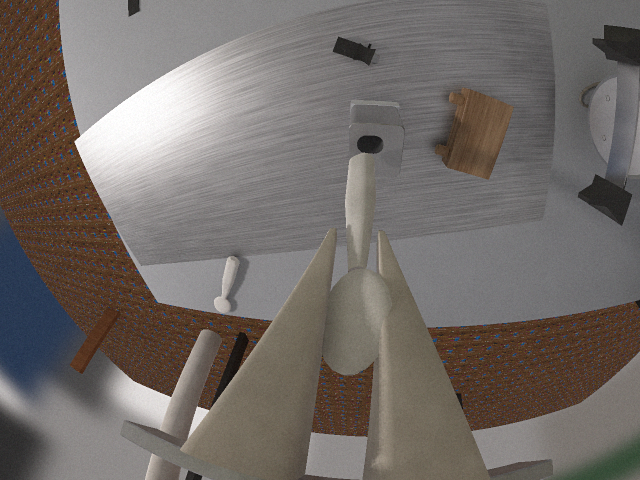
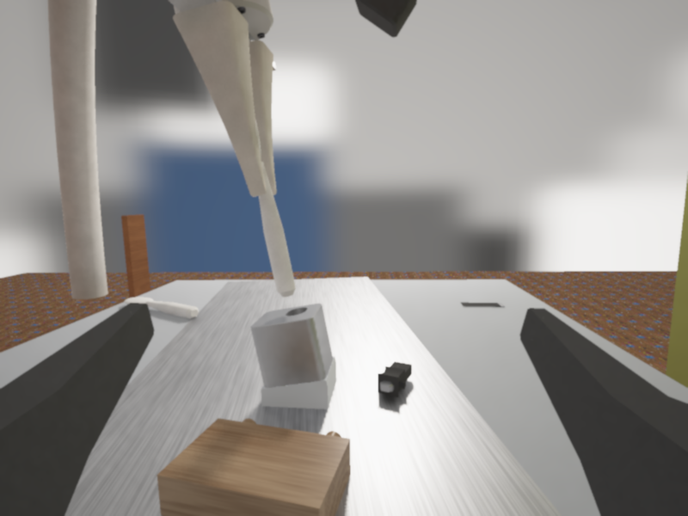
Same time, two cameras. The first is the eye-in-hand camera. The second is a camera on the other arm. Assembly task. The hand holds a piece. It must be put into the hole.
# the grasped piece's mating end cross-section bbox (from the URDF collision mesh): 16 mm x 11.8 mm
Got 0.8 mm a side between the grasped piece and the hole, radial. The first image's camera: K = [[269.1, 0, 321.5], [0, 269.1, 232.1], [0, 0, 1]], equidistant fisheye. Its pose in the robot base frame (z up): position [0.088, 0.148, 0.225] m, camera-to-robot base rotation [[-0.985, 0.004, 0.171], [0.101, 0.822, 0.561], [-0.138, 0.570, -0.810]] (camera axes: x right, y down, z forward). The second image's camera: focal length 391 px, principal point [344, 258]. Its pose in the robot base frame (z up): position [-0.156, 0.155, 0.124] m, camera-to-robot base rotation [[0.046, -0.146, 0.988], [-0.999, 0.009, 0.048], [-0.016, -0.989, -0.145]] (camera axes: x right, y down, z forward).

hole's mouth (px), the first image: [370, 144]
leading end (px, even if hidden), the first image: [361, 159]
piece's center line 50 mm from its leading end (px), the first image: [360, 210]
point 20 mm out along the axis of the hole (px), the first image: [370, 159]
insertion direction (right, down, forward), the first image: [0.13, -0.71, 0.70]
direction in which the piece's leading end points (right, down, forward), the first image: [0.13, -0.71, 0.70]
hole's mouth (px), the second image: [296, 311]
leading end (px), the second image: [287, 295]
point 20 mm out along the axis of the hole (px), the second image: [290, 281]
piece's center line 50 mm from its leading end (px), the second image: [271, 220]
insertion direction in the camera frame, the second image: [0.19, 0.97, 0.12]
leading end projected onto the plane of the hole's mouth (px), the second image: [290, 310]
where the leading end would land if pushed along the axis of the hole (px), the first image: [361, 151]
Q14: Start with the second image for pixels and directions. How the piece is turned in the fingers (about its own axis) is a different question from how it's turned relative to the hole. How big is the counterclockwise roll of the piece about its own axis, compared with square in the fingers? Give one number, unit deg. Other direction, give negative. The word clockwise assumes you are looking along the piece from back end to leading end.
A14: 28
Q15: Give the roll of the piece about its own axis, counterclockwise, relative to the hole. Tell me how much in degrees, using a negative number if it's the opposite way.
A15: 28
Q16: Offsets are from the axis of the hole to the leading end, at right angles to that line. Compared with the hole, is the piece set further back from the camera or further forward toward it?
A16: Further back
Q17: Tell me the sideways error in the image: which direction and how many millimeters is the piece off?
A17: Left, 3.5 mm
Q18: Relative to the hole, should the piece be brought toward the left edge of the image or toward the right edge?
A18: It should be brought toward the right edge.
